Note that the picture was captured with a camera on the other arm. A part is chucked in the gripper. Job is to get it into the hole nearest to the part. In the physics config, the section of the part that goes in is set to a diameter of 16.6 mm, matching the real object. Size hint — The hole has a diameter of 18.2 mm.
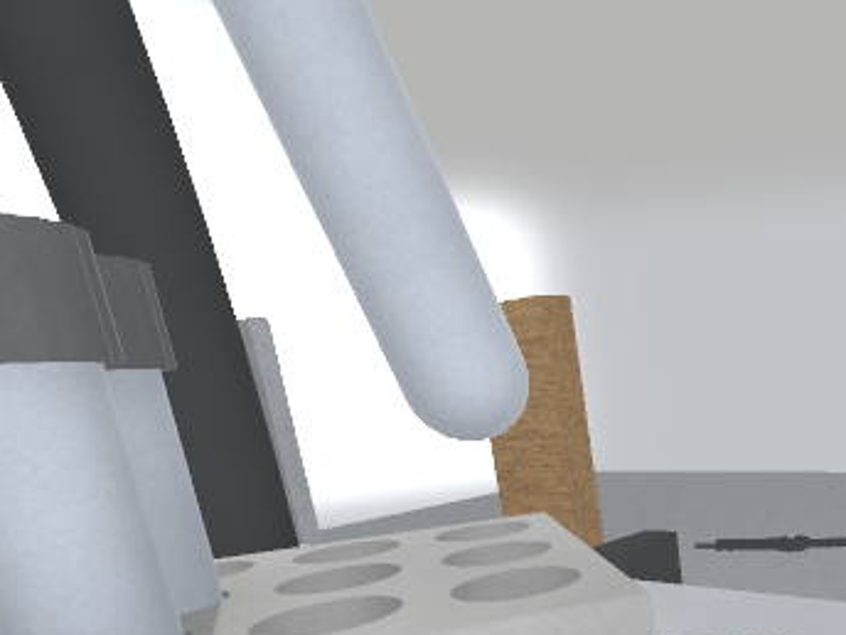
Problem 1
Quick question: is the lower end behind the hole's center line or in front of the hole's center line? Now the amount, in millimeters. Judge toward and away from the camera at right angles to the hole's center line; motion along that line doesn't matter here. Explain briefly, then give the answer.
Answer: Lower end at (492, 436), hole at (517, 582)
Gap along the axis ≈ 20.7 mm
Pushed straight in, it lands at (516, 579)
Its miss has a component of 3.9 px away from the viewer
Scale that way ≈ 1.58 px/mm
Offset = 3.9 / 1.58 = 2.5 mm
Answer: Behind, 2.5 mm

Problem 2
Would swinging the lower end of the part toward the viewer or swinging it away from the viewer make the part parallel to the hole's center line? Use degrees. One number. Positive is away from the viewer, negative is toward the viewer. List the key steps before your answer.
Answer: If it were straight, the part would be seen about 87° from end-on
It's seen about 94° from end-on
Its back end leans 94 - 87 = 7° away from the viewer, so its lower end points toward the viewer
Answer: 7

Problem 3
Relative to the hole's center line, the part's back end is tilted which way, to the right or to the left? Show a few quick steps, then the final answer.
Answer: Lower end at (492, 436)
50 mm back along its center line: (315, 54)
If it were straight, that would be at (421, 20)
The difference has a component of 116.0 px to the left
At about 8.9 px/mm, that's 116.0 / 8.9 = 13.0 mm
Its back end leans asin(13.0 / 50) = 15° that way, so its lower end points to the right
Answer: Left
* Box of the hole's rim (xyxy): [450, 566, 581, 602]
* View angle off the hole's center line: 77 degrees
